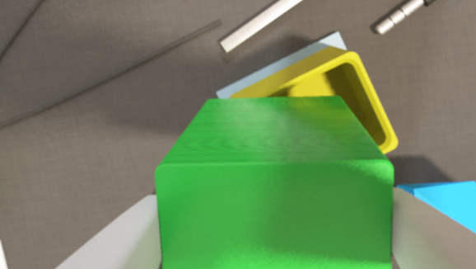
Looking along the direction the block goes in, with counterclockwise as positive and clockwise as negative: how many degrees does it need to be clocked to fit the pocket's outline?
25°

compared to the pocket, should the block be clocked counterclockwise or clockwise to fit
counterclockwise

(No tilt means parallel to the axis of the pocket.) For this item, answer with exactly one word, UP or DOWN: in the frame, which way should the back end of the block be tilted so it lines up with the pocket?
UP

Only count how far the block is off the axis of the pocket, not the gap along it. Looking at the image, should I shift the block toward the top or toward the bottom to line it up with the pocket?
Shift it toward the top of the image.

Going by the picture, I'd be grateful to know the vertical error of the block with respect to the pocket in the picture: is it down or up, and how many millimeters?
Down, 2.7 mm

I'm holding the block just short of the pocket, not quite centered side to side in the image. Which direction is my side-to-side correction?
Rightward.

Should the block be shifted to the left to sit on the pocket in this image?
No

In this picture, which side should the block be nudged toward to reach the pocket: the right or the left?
It should be nudged toward the right.
